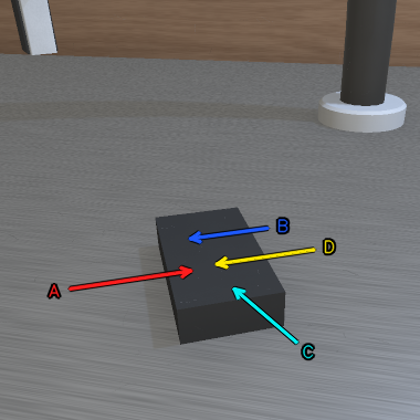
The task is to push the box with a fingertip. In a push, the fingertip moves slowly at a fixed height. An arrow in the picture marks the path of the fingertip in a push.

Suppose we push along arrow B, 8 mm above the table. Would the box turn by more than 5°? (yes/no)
yes
